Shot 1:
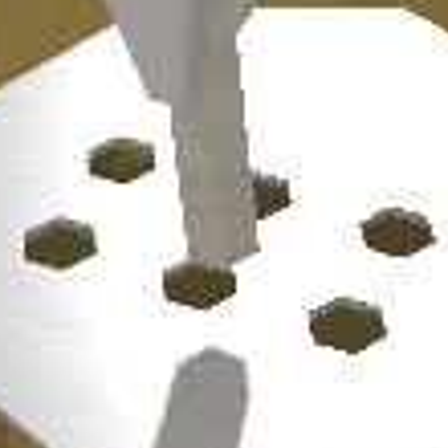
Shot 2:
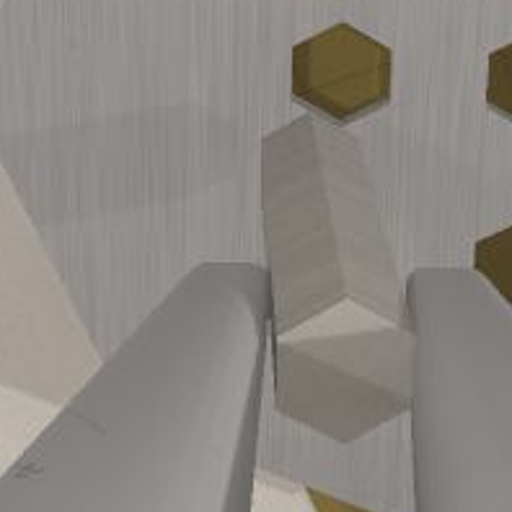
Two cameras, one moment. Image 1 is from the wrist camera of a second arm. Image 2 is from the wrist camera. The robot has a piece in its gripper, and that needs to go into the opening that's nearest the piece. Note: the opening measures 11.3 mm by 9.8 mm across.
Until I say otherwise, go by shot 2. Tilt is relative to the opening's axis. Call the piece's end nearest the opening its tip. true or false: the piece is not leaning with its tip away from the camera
false
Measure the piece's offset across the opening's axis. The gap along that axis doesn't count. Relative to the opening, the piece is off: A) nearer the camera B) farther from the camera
B
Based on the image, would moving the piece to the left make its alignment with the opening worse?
Yes
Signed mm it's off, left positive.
2.6 mm
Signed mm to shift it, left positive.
-2.6 mm
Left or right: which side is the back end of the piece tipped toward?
Right
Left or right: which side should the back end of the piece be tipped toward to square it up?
Left
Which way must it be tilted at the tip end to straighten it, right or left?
right
